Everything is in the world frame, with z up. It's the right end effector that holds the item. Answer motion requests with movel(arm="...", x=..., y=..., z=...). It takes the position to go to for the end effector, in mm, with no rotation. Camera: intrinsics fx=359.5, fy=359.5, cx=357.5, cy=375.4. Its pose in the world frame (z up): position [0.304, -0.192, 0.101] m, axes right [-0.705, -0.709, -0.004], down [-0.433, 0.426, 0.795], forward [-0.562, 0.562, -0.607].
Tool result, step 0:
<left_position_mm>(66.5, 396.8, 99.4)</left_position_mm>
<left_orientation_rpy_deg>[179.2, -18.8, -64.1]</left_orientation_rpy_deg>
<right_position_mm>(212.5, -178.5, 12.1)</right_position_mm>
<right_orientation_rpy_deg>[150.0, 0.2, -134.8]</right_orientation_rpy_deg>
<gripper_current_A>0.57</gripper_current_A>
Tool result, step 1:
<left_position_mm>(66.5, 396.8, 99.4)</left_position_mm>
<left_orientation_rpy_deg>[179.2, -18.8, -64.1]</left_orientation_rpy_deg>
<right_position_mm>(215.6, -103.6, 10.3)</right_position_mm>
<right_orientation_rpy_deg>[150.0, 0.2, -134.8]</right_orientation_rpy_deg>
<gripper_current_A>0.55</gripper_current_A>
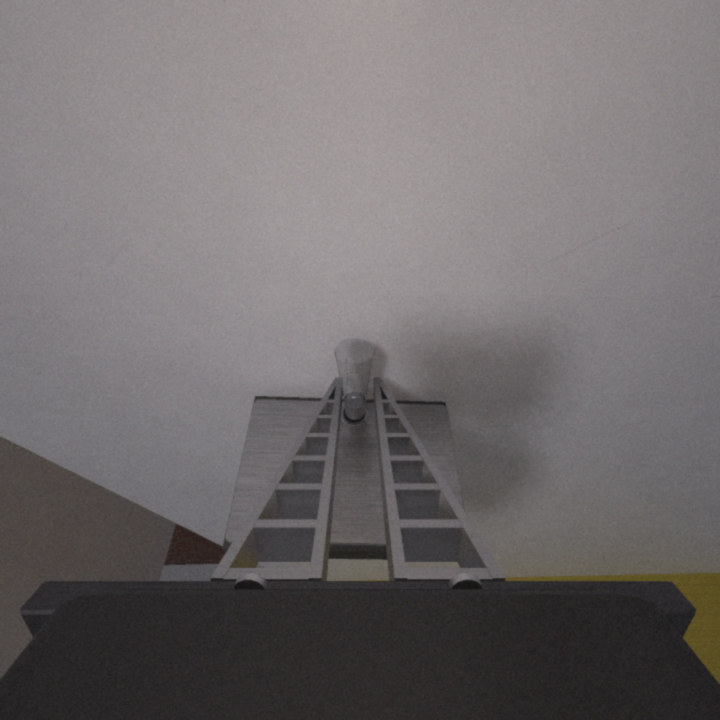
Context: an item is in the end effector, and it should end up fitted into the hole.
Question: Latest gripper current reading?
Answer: 0.55 A
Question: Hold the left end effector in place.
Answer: movel(arm="left", x=66.5, y=396.8, z=99.4)
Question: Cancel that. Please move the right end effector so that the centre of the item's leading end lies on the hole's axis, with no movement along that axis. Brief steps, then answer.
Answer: Now at (215.6, -103.6, 10.3)
Move by (0.1, 0.1, -1.4)
x: 215.6 + 0.1 = 215.7
y: -103.6 + 0.1 = -103.5
z: 10.3 - 1.4 = 8.9
Answer: movel(arm="right", x=215.7, y=-103.5, z=8.9)
